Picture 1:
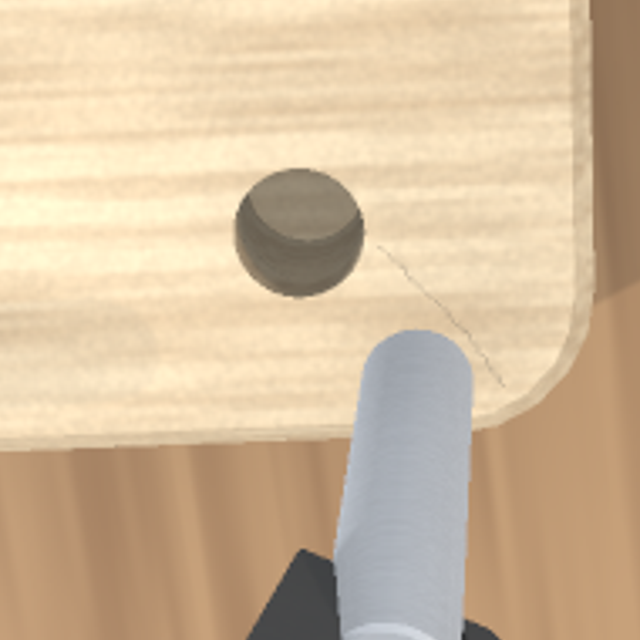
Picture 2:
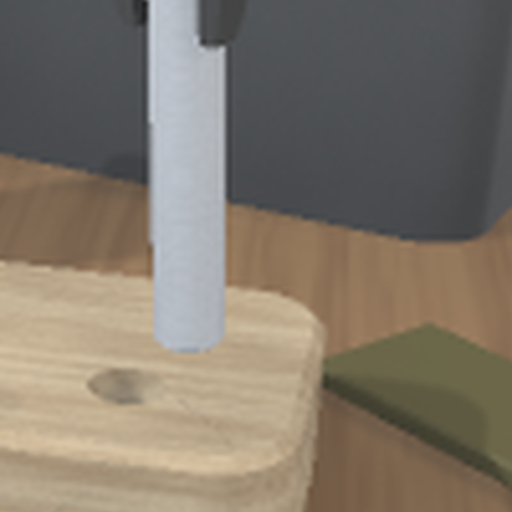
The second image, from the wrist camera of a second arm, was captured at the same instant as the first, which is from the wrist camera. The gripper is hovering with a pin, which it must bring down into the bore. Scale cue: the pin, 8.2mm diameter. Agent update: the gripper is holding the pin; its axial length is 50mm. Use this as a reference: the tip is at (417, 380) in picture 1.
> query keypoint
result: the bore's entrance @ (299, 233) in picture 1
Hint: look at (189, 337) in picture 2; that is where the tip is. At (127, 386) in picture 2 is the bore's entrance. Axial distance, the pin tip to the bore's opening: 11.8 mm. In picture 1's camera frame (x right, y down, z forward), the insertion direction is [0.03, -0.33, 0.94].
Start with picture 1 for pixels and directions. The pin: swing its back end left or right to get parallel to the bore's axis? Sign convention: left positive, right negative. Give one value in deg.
-3

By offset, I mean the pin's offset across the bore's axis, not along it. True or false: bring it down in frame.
False

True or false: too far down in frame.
True

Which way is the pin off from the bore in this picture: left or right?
right

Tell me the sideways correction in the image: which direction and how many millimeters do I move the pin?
Left, 9.1 mm

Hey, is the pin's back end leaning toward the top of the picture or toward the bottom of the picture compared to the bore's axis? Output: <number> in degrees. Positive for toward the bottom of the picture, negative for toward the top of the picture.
5
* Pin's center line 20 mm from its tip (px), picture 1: (407, 484)
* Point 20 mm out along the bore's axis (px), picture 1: (289, 295)
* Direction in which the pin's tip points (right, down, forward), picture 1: [0.08, -0.40, 0.91]
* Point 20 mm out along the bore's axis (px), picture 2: (133, 238)
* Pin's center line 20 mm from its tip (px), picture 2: (187, 181)
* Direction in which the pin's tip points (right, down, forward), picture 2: [0.04, 0.84, 0.54]
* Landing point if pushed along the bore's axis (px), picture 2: (183, 426)
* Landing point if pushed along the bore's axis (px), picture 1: (416, 339)

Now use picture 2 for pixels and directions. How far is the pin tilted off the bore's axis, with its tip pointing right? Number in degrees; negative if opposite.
3
